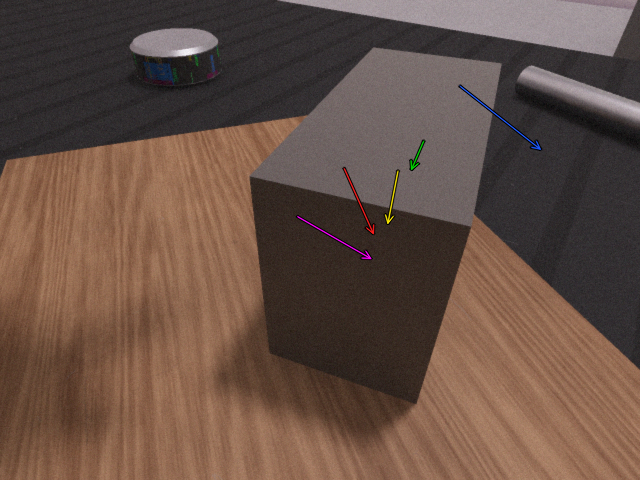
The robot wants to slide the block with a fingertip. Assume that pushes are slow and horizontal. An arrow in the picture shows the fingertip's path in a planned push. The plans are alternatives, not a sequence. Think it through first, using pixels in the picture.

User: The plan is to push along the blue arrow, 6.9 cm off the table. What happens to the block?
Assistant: Center of mass: [391, 200]
Path: [460, 86] to [540, 149]
Looking along the push, its line passes 6.3 cm left of the center of mass.
Pushing on the left turns it clockwise.
Answer: It slides, and turns clockwise by about 30° (seen from above).

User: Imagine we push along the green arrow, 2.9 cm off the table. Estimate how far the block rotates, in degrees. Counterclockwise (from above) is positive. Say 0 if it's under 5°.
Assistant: Center of mass: [391, 200]
Path: [423, 141] to [411, 169]
Looking along the push, its line passes 0.1 cm right of the center of mass.
That leaves almost no lever to turn it.
Answer: 0
